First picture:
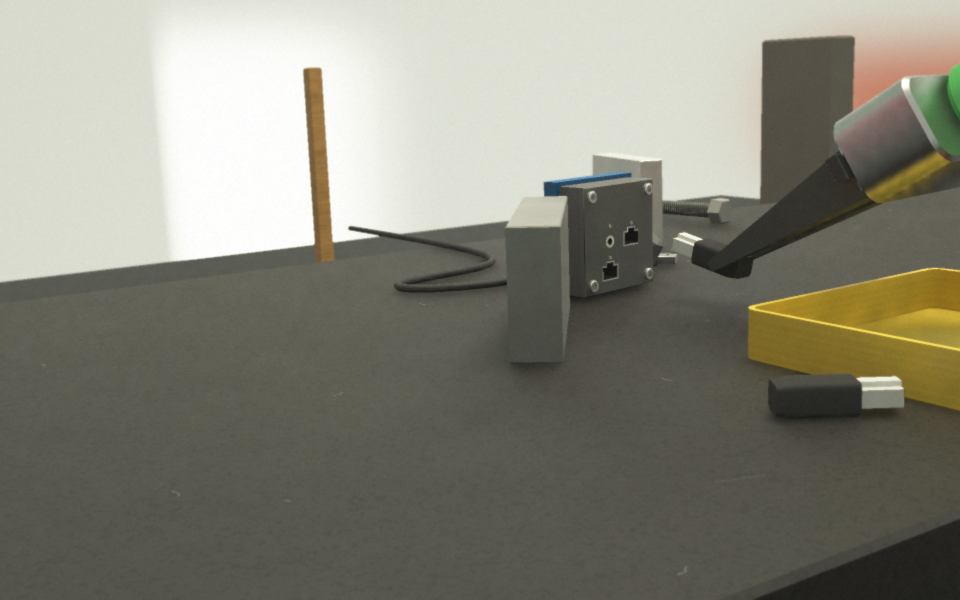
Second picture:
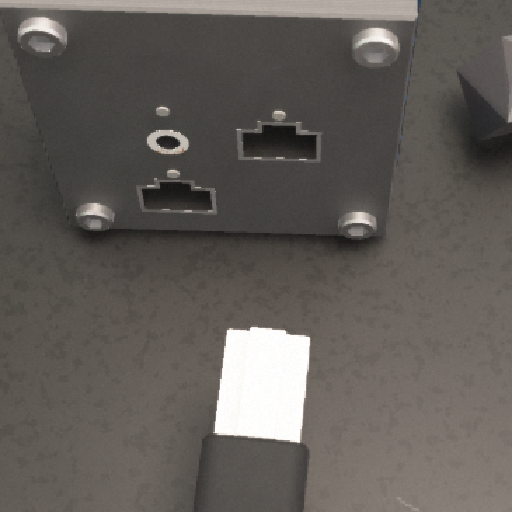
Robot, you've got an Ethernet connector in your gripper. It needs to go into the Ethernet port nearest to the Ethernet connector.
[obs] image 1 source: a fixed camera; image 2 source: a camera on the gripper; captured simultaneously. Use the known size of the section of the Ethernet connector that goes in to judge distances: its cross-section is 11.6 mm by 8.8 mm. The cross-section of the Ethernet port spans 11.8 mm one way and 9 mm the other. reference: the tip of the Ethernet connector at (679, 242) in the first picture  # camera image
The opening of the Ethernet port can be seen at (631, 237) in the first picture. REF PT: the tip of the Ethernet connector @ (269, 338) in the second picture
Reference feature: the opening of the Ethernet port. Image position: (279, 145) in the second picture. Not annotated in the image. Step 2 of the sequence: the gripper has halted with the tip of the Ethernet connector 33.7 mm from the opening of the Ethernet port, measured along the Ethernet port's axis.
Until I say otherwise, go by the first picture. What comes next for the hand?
Swing the Ethernet connector's tail end 12° toward the top of the picture, pivoting on its leading end. Then guide it straight in.
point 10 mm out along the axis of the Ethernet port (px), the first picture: (645, 239)
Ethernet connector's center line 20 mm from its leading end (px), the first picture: (708, 253)
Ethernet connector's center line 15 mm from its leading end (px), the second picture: (257, 444)
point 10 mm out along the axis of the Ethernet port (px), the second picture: (276, 198)
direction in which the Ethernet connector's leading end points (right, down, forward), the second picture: [0.09, -0.92, 0.38]
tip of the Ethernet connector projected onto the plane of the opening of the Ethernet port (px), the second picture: (279, 146)
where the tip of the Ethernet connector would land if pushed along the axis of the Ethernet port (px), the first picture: (631, 237)
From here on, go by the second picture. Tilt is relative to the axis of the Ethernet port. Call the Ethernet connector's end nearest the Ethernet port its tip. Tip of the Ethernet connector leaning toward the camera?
Yes
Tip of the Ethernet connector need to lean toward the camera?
No
